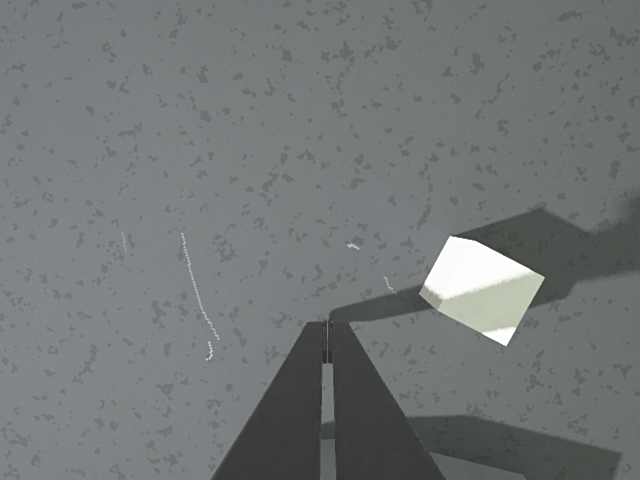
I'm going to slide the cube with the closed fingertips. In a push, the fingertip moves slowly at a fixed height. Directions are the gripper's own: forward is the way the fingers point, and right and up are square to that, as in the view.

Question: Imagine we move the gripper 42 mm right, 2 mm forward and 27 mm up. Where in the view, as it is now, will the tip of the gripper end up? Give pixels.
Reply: (446, 251)

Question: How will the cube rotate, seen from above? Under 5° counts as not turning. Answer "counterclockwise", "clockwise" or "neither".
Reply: clockwise
